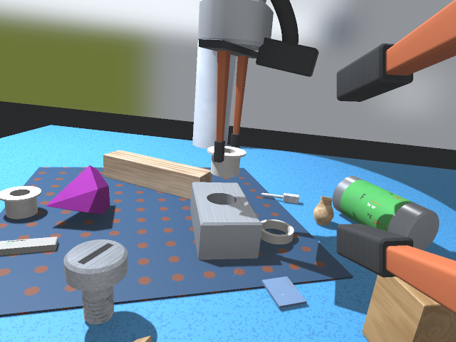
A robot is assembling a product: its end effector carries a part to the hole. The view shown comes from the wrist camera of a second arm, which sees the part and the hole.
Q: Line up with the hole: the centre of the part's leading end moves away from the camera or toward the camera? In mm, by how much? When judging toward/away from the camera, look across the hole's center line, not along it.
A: Can't tell exactly from this view: probably between 3 mm toward and 9 mm away. A closer look or another angle would help.
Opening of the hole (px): (221, 198)
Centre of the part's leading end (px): (224, 172)
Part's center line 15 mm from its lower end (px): (226, 158)
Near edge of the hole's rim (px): (221, 204)
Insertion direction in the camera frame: [-0.09, 0.95, 0.31]
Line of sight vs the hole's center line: 67°
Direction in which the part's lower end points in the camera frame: [-0.09, 0.95, 0.30]
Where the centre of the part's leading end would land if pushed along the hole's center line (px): (222, 198)
